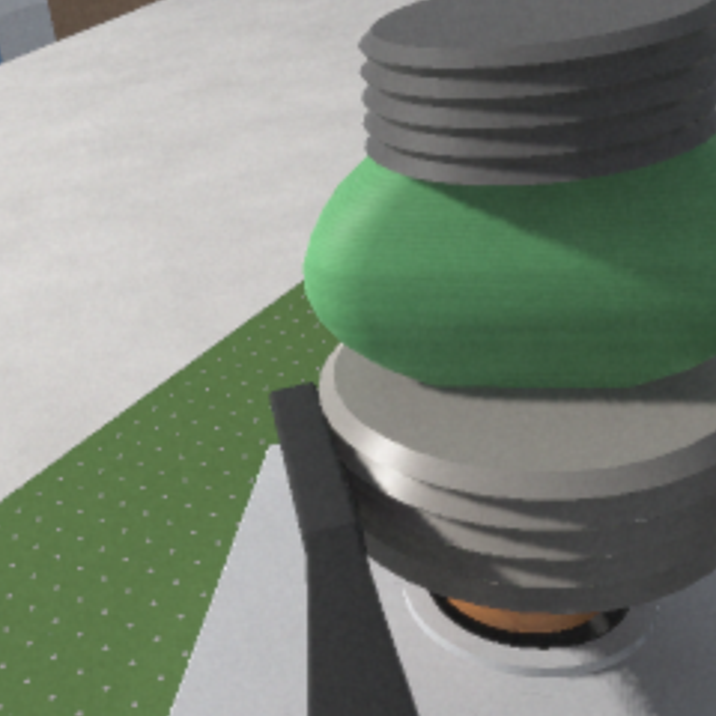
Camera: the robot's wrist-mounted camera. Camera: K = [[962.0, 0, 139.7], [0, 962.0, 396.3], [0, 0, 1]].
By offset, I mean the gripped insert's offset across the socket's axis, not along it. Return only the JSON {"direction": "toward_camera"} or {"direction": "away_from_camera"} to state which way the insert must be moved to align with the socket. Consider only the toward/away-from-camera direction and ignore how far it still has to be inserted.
{"direction": "away_from_camera"}
